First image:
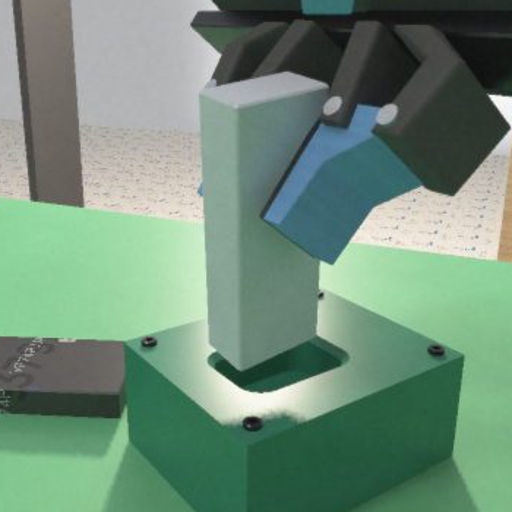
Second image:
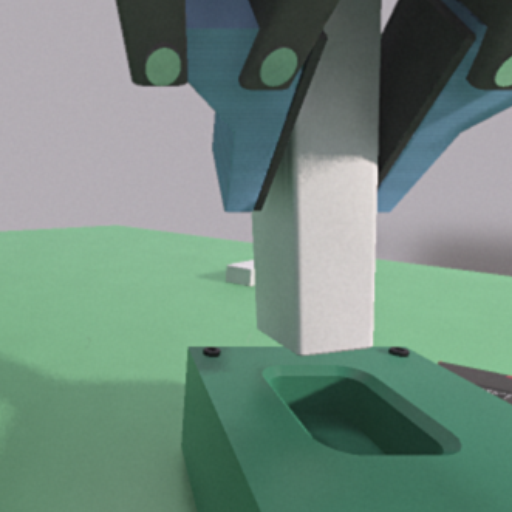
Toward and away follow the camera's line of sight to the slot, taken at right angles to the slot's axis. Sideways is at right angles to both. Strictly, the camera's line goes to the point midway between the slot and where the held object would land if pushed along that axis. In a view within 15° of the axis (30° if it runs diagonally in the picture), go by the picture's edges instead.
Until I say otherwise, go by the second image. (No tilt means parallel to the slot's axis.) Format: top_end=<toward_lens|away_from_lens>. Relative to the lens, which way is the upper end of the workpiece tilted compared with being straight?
top_end=away_from_lens
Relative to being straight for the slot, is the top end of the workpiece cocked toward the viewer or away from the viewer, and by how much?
Away from the viewer, 2°
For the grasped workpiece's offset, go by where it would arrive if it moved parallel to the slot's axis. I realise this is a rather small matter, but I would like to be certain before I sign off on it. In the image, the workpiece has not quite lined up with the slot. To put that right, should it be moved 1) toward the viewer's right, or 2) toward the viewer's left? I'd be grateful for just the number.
1
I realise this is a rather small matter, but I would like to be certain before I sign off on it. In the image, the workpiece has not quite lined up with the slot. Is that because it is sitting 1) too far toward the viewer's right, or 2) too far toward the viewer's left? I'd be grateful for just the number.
2
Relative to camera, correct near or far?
Near
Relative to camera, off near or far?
Far
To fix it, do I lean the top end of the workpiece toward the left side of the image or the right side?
Right side
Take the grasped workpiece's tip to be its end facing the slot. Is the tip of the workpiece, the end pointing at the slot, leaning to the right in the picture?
Yes
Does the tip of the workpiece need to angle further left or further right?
Further left
